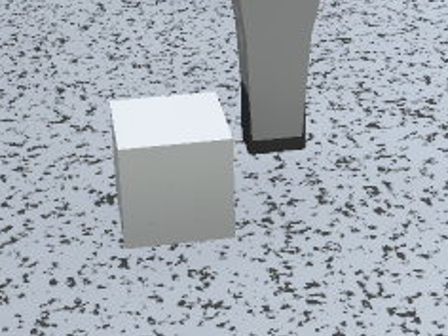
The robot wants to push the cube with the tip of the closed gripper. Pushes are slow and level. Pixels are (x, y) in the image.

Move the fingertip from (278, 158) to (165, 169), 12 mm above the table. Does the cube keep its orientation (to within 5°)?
No.
